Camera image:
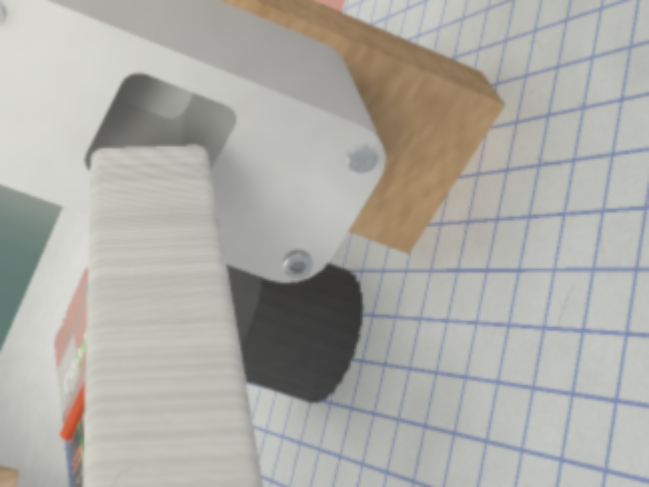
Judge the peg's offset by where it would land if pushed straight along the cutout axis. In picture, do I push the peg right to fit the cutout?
Yes
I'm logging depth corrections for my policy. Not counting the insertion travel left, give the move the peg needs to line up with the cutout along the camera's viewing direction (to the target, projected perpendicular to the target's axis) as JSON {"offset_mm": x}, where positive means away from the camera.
{"offset_mm": -4.2}
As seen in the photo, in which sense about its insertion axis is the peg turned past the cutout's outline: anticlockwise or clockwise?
anticlockwise
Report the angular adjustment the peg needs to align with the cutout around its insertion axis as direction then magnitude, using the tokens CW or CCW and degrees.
CW 25
